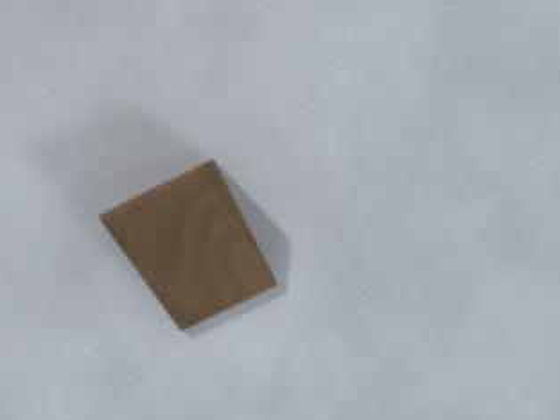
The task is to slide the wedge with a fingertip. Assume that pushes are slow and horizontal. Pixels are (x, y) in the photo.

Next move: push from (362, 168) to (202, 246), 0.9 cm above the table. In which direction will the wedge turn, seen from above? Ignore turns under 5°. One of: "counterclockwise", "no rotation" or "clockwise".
clockwise
